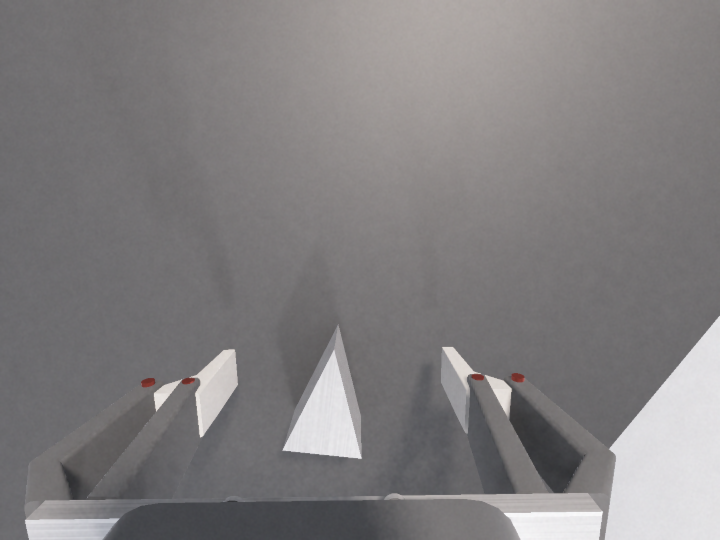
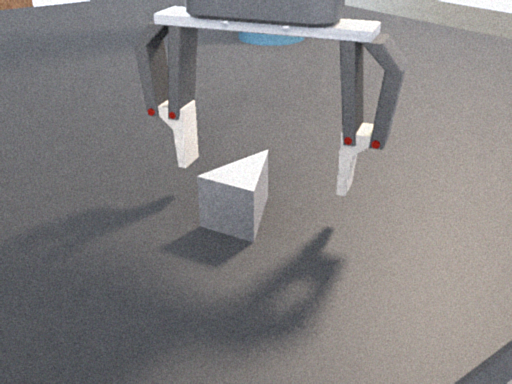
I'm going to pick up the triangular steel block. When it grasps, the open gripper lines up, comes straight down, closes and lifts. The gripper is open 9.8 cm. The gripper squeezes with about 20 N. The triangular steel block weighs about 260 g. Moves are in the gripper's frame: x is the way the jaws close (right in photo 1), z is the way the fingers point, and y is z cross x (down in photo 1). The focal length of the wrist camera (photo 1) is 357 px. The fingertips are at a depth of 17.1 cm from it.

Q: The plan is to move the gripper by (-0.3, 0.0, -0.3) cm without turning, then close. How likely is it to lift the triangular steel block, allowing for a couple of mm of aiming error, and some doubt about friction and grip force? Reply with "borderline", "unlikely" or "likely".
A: likely
